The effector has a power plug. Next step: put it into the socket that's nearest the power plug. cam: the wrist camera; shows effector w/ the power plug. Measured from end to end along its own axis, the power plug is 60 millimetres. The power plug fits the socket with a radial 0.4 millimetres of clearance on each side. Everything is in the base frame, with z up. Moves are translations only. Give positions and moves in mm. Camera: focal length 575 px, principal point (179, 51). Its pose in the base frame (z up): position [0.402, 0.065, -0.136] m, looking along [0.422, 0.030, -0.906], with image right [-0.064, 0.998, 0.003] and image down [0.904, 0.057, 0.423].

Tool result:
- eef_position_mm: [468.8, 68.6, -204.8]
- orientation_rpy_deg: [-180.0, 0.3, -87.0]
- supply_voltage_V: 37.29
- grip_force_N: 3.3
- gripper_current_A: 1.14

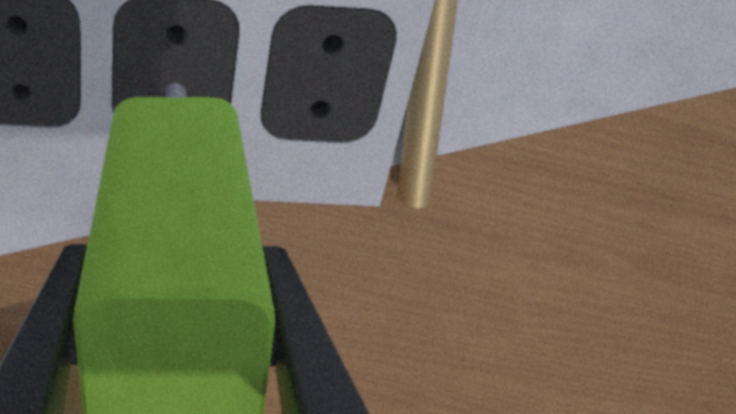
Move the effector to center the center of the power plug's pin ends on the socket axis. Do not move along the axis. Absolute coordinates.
[467.6, 68.1, -204.8]
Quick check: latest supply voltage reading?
37.29 V
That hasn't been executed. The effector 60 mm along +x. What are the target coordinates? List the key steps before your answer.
Now at [468.8, 68.6, -204.8]
Move by [60.0, 0.0, 0.0]
x: 468.8 + 60.0 = 528.8
y: 68.6 + 0.0 = 68.6
z: -204.8 + 0.0 = -204.8
So: [528.8, 68.6, -204.8]
